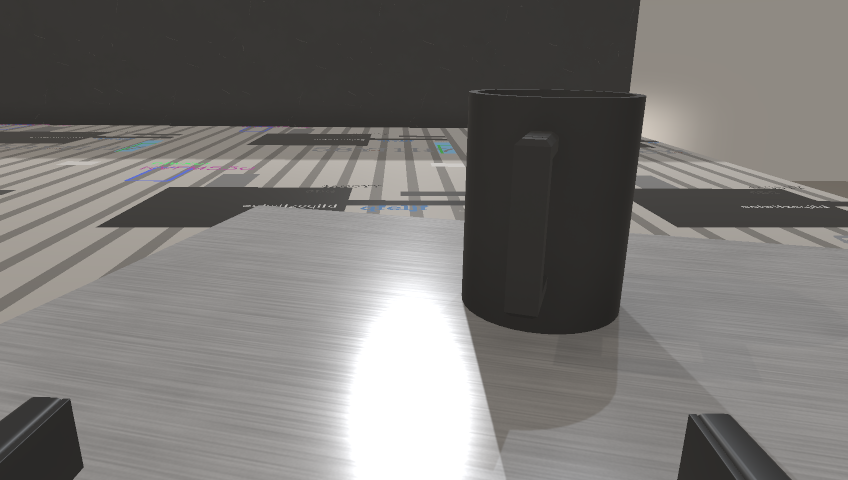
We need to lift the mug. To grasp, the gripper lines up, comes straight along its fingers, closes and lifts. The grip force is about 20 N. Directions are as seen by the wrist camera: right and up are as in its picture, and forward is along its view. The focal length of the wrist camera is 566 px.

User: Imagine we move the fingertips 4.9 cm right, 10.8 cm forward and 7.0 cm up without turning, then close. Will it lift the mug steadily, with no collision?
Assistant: Yes.
